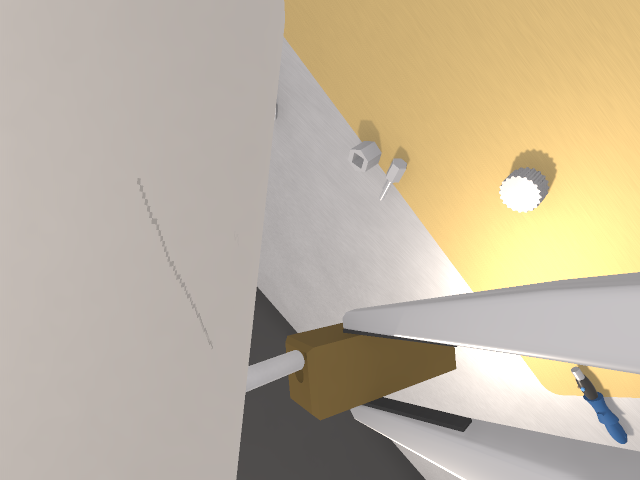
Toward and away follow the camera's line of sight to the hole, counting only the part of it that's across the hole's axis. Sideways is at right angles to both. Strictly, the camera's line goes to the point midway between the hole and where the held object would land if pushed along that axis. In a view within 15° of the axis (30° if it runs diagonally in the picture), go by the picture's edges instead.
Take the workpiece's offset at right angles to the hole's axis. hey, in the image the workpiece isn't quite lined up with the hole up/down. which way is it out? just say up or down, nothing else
up
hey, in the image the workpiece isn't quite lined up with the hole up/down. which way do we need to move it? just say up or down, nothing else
down
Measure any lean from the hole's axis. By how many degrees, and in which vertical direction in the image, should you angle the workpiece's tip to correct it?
4° down
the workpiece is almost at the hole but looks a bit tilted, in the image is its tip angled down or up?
its tip is angled up.
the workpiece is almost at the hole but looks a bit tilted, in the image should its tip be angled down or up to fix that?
its tip should be angled down.
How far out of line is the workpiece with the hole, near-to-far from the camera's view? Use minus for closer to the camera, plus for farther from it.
-3.7 mm
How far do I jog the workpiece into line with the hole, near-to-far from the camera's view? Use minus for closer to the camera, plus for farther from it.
+3.7 mm
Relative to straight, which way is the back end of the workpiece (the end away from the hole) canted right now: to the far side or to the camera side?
Camera side
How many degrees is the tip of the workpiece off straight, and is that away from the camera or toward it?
20°, away from the camera
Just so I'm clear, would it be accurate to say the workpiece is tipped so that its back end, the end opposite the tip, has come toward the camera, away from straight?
Yes
